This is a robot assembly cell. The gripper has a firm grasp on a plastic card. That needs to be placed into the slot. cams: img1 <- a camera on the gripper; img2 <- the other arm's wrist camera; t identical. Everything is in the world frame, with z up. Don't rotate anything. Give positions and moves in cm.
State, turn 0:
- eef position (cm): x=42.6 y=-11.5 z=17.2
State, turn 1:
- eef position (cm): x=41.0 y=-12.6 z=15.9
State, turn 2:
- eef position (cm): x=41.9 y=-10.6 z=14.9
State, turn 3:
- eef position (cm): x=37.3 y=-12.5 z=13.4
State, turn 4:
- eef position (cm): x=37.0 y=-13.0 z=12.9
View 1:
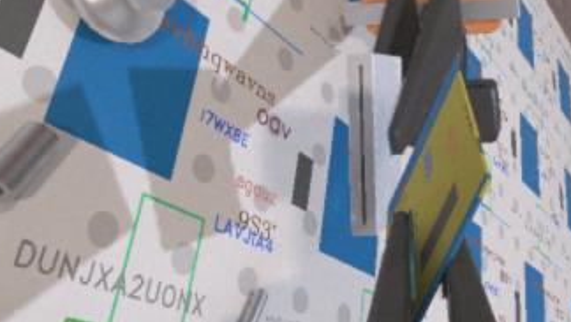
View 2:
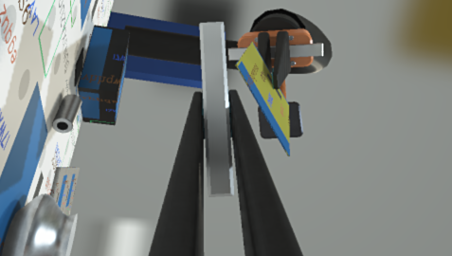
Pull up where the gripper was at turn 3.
x=37.3 y=-12.5 z=13.4
